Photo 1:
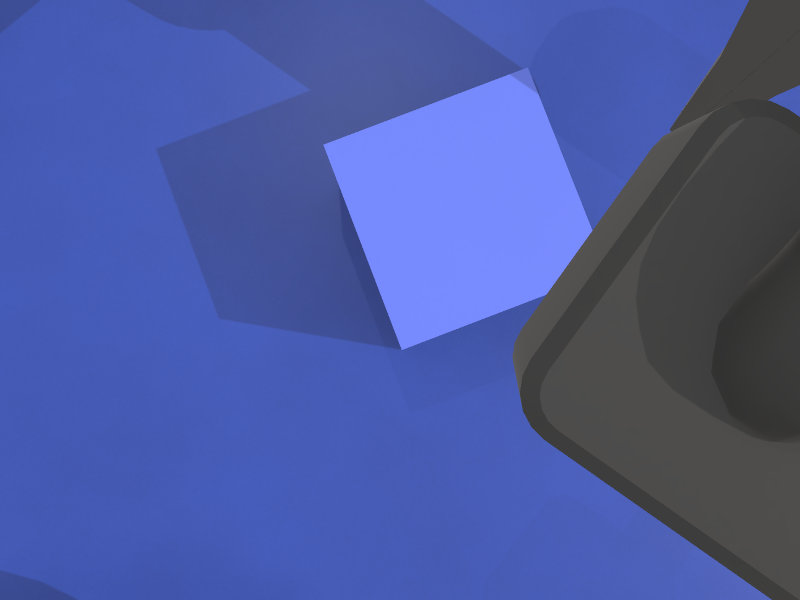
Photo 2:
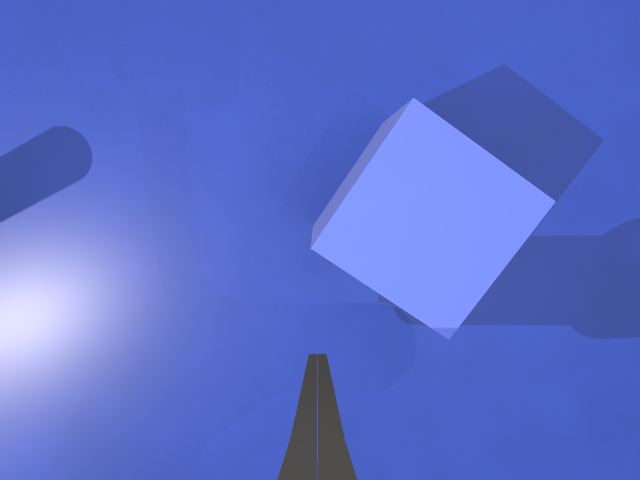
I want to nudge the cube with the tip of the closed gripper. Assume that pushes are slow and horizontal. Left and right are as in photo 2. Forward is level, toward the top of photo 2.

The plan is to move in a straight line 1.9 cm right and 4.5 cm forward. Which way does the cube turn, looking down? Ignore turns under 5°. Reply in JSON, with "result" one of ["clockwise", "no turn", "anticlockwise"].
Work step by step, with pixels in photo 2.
The push goes from [317, 357] to [376, 228].
In photo 2, it goes mostly up.
The center of mass is at [411, 216]. Projected to the push's height, it's at [415, 218].
The push's line passes left of the center of mass.
Pushing up, left of the center of mass, turns it clockwise.
Answer: {"result": "clockwise"}

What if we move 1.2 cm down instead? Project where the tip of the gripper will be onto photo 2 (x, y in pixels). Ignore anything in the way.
[317, 342]

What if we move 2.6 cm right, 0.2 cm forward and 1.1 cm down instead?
[385, 339]

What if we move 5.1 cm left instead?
[171, 357]
